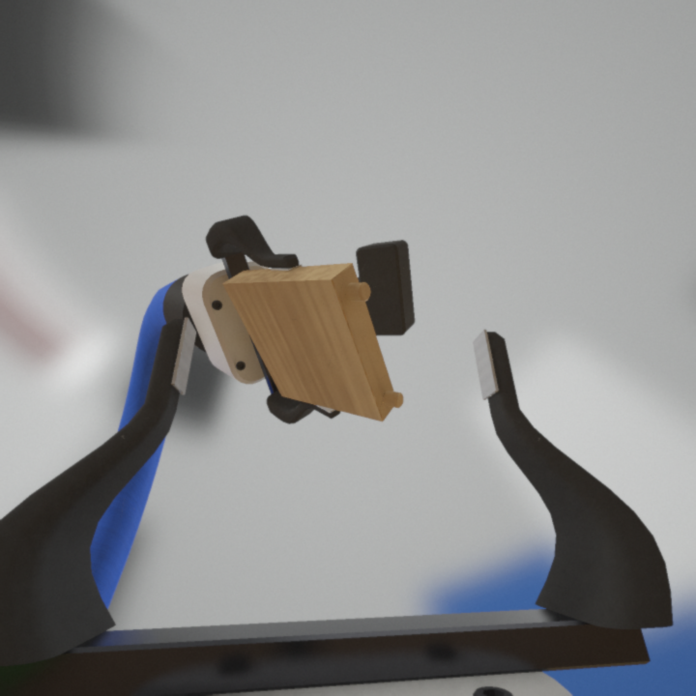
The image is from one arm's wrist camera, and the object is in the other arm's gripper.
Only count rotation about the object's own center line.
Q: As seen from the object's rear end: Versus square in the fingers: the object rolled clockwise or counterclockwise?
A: clockwise

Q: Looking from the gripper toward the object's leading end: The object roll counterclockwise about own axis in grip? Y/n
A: no
